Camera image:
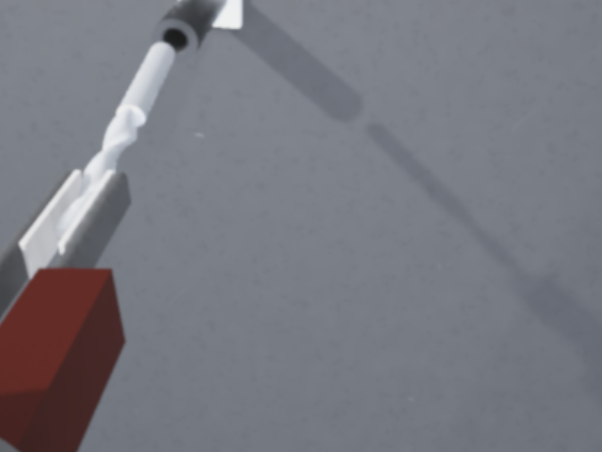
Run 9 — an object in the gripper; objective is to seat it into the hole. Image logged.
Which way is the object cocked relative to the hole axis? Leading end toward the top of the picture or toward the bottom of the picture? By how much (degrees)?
Up, 9 degrees
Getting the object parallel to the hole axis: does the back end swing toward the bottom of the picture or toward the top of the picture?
Up
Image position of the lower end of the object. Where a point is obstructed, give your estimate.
[163, 52]
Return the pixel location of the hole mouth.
[174, 41]
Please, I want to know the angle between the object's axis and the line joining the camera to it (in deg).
33 degrees
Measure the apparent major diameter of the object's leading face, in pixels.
20 px
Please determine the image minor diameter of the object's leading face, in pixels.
16 px
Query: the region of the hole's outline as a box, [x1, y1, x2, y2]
[162, 29, 187, 52]
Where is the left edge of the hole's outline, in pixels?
[162, 41]
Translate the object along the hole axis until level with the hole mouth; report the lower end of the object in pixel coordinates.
[173, 38]
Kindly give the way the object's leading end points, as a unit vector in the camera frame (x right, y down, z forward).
[-0.01, -0.58, 0.82]
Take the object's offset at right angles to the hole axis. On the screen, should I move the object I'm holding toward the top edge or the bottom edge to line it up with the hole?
bottom
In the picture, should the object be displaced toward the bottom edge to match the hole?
Yes
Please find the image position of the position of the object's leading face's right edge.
[173, 52]
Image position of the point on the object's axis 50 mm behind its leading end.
[115, 146]
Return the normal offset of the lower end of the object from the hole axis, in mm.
0.9 mm
